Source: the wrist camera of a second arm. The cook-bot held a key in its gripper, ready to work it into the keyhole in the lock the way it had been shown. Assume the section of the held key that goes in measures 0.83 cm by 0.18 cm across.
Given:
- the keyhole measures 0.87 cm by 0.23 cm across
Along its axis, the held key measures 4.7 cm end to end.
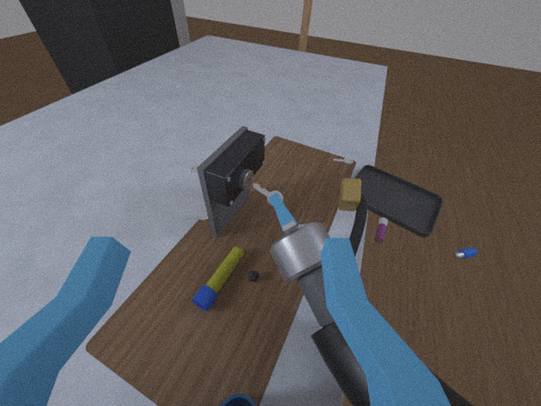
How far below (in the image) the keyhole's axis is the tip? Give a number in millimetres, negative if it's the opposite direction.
+2.6

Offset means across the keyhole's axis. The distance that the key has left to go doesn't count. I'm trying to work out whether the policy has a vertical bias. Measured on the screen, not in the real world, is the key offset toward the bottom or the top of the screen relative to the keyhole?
Bottom

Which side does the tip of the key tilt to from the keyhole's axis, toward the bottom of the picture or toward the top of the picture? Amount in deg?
14° up

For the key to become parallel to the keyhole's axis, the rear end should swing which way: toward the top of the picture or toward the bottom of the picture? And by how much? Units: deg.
14° up

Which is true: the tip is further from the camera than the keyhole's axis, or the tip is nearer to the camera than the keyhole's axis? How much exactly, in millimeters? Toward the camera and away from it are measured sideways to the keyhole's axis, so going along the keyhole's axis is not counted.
Unclear from this view: somewhere between 10.0 mm nearer and 6.0 mm further. I'd look again from closer, or from another side.

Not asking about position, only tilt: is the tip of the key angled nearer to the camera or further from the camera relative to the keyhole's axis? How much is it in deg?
Can't tell exactly from this view: probably between 26° nearer and 7° further. I'd look again from closer, or from another side.

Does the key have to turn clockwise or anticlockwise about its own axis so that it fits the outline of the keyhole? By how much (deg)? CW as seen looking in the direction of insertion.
Hard to tell from this view: probably between 87° clockwise and 10° clockwise. A closer look or another angle would help.

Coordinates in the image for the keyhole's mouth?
[248, 180]

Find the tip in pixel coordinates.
[253, 184]

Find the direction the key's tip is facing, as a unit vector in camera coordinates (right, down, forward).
[-0.83, -0.56, 0.02]

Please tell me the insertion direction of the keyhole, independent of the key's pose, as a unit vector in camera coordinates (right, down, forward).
[-0.90, -0.35, 0.25]

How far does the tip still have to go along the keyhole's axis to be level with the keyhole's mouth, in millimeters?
9.2 mm

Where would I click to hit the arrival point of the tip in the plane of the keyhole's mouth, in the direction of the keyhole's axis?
[247, 181]

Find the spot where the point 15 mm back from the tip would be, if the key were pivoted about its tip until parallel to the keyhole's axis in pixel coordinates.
[263, 187]
